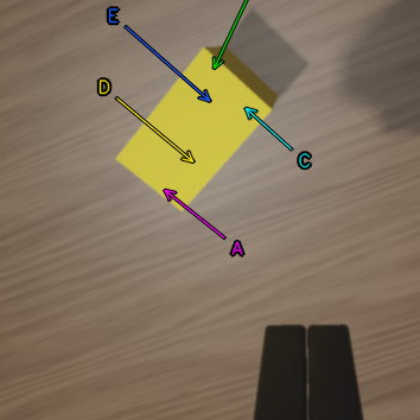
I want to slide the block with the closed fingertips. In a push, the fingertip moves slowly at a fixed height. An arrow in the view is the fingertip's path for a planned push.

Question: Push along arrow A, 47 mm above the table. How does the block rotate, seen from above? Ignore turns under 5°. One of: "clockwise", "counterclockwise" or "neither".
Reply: clockwise

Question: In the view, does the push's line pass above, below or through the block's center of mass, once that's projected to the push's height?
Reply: Below it

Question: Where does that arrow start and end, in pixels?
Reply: From (224, 237) to (165, 190)
